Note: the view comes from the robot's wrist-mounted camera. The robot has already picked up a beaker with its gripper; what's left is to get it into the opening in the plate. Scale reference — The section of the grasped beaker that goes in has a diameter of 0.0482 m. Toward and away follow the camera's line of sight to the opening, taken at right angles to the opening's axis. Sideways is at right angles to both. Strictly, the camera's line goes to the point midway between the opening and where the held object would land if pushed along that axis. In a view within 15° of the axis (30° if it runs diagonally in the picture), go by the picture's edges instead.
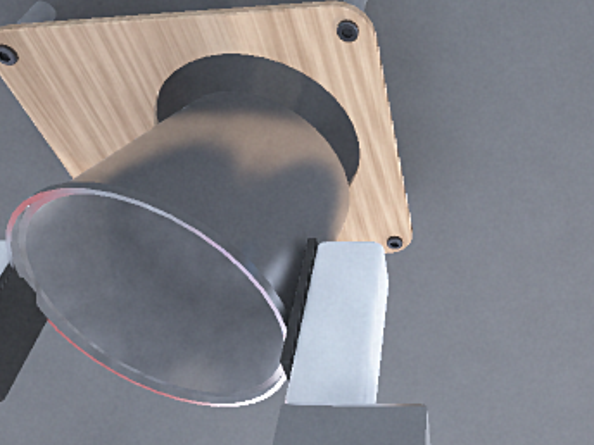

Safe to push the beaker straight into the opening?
No. Tilt the beaker's rear end 14 degrees right, pivoting on its leading end. Move the beaker 3.0 mm left and 5.3 mm toward the camera. Then push it straight in.
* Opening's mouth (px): (259, 144)
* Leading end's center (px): (261, 178)
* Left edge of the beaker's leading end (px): (174, 131)
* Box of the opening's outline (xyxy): [153, 53, 359, 215]
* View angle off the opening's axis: 42 degrees
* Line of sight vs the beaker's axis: 45 degrees
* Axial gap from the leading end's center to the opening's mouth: 6.1 mm
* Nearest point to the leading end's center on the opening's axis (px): (254, 159)
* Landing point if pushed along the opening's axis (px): (266, 162)
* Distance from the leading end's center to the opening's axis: 6.1 mm
